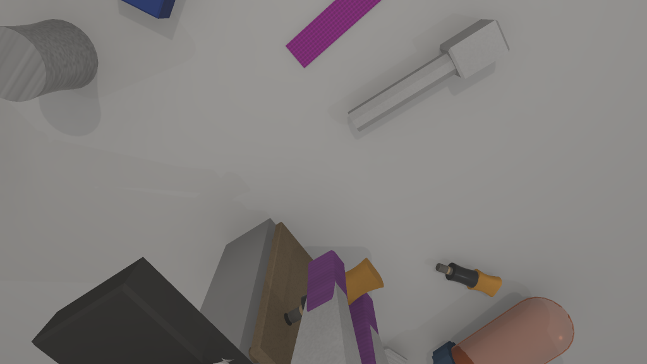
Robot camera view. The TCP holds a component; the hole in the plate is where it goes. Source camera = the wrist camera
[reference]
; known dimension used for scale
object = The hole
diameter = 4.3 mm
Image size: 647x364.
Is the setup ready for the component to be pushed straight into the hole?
Yes. It's lined up and straight, so guide it straight in.
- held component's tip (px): (291,317)
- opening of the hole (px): (288,319)
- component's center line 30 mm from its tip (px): (366,277)
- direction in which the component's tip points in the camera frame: [-0.83, 0.51, 0.20]
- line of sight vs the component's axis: 64°
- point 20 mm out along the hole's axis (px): (337,292)
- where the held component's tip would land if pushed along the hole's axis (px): (288,319)
